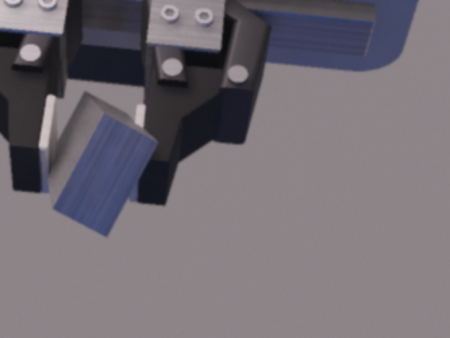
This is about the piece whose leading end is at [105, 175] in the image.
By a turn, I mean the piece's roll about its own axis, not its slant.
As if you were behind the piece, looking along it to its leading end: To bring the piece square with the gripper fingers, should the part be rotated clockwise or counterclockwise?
Clockwise

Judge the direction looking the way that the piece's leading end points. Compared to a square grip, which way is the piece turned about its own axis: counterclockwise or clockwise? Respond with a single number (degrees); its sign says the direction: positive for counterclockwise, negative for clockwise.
+23

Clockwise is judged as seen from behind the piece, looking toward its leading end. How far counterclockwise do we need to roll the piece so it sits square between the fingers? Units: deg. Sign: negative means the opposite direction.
-23
